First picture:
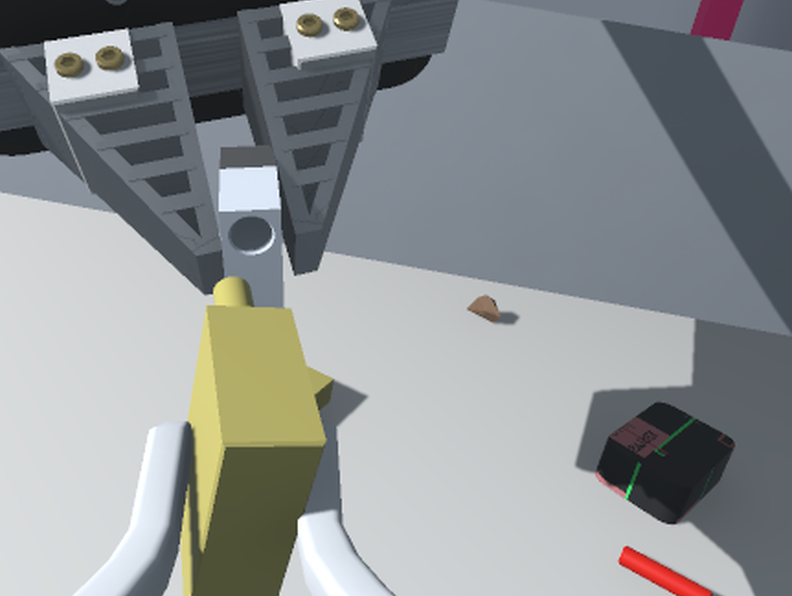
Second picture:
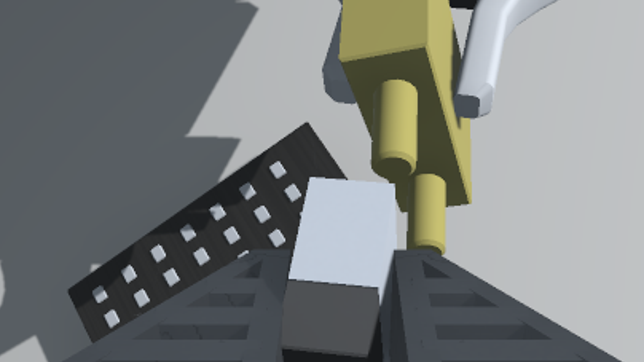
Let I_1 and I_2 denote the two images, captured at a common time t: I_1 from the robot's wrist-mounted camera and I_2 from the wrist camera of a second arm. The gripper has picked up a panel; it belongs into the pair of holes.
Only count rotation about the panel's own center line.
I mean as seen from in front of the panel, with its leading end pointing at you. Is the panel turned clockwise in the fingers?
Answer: No

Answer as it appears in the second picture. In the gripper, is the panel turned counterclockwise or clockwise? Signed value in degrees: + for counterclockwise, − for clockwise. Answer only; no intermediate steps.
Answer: +12.2
